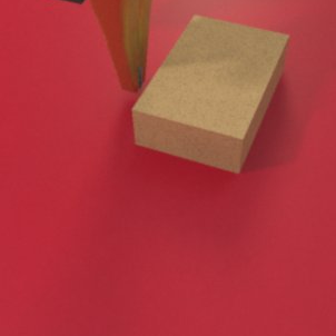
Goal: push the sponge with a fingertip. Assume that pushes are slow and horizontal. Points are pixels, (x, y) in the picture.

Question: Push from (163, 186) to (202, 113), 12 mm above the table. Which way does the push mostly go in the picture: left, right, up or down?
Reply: up

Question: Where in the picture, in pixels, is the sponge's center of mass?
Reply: (215, 87)

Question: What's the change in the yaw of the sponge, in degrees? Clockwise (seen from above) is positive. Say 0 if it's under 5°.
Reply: 0
